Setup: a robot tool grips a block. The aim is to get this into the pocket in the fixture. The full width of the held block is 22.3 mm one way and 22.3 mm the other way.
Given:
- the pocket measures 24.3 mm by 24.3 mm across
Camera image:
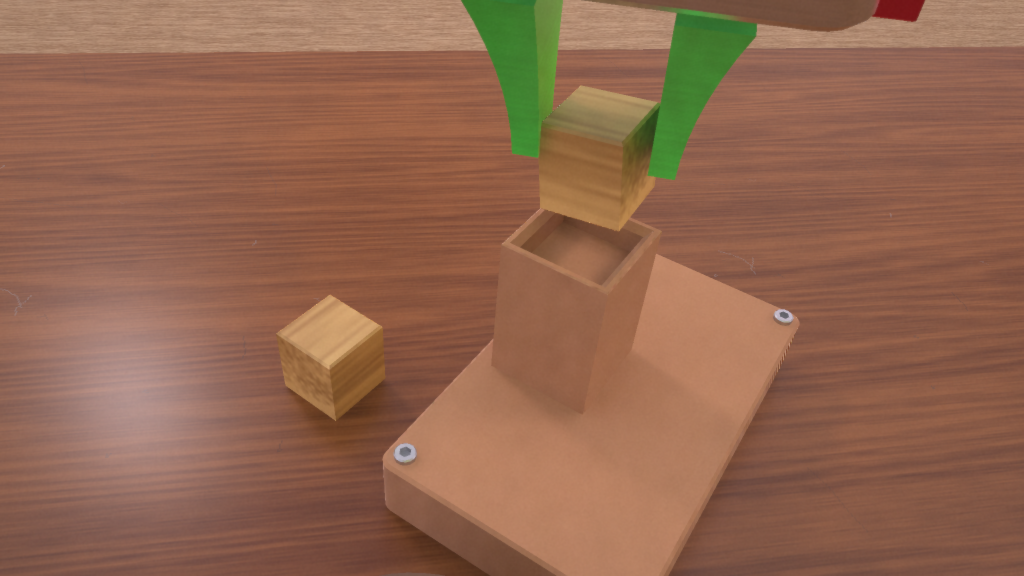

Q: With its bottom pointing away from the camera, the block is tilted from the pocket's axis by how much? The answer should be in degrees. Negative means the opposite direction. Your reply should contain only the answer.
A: -1
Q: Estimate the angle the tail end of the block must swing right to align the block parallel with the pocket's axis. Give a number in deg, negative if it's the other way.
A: +7
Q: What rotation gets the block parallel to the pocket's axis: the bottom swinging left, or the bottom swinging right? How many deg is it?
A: left, 7°
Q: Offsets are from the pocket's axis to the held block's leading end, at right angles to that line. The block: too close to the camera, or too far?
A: Too far
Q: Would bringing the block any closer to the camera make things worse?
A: No
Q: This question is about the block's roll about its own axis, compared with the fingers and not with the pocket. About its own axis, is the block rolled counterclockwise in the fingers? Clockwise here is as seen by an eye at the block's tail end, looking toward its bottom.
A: no
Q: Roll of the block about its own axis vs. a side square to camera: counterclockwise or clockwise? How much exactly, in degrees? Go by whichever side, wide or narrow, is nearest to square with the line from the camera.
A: clockwise, 25°
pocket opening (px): (583, 236)
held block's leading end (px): (598, 199)
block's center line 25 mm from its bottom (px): (600, 113)
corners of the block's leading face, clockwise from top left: (580, 169), (650, 188), (617, 231), (543, 209)
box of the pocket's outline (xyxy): [520, 197, 644, 280]
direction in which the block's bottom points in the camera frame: [0.05, 0.75, 0.66]
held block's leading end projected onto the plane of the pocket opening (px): (593, 224)
